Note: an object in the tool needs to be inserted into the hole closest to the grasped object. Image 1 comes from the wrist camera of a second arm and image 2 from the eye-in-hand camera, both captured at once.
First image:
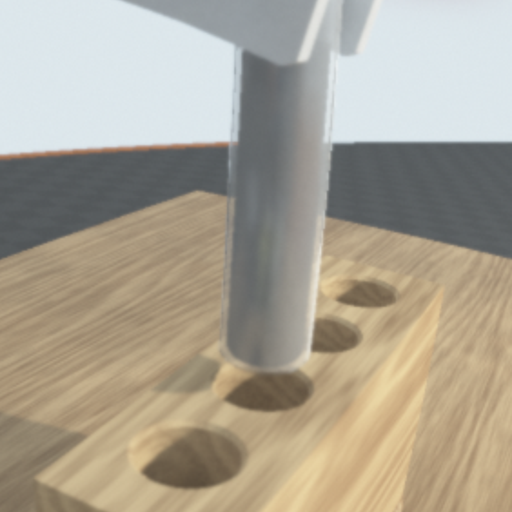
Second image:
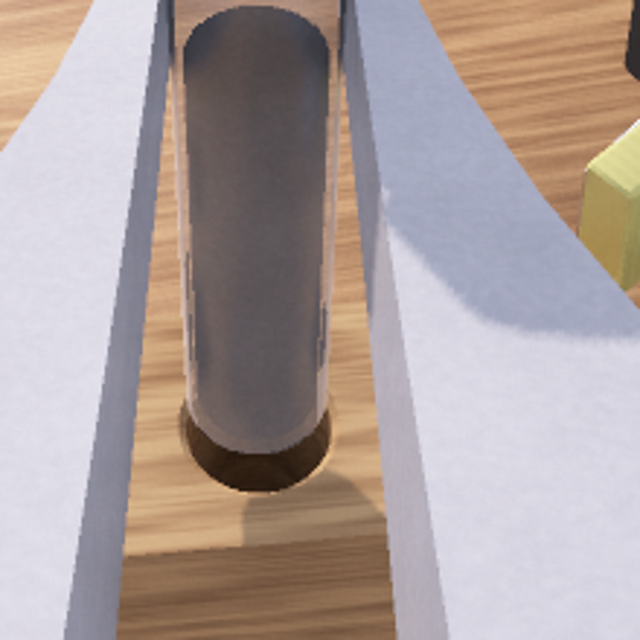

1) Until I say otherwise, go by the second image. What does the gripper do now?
It's lined up and straight, so slide it straight in.
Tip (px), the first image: [263, 355]
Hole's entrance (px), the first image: [262, 383]
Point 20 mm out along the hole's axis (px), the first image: [272, 272]
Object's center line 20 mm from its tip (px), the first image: [273, 239]
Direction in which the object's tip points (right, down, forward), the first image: [-0.02, 0.90, 0.44]
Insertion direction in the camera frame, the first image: [-0.02, 0.90, 0.44]
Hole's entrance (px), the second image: [258, 423]
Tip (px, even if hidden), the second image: [257, 397]
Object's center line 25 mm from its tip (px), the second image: [256, 245]
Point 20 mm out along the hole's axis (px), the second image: [259, 309]
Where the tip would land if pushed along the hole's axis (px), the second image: [256, 425]
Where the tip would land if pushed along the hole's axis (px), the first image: [261, 382]

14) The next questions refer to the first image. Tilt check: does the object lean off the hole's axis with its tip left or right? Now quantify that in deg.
0 degrees
